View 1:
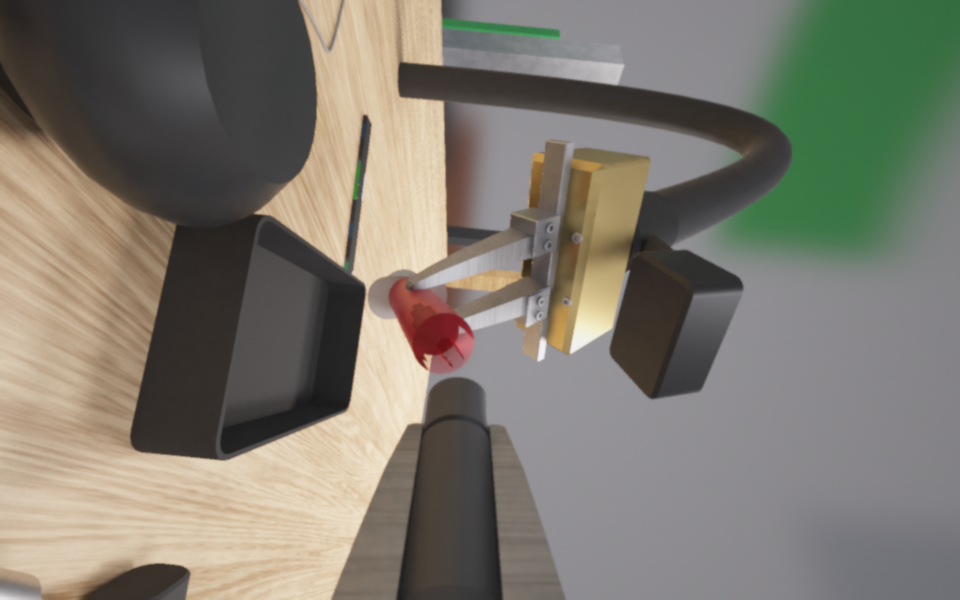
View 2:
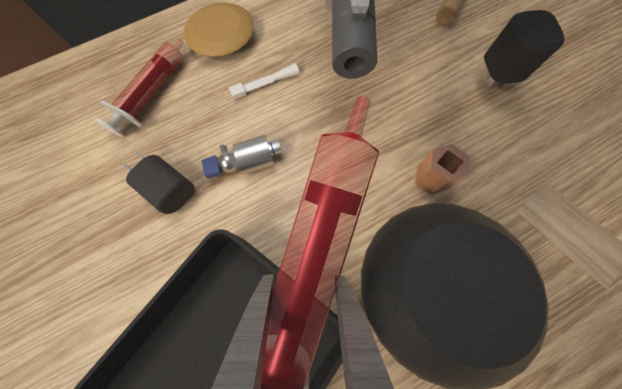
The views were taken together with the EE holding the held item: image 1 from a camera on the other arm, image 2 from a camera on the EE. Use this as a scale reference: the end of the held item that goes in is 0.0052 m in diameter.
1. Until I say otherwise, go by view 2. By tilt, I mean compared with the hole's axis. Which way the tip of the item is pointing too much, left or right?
It points too much to the right.
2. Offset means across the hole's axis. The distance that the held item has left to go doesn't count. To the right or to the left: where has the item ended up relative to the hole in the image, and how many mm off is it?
To the right, 2 mm
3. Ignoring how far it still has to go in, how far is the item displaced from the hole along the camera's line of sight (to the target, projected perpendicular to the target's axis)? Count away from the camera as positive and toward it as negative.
+1 mm
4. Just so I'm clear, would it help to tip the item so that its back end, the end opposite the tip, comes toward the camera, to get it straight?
Yes
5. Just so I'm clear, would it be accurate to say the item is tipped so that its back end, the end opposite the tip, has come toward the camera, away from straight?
No
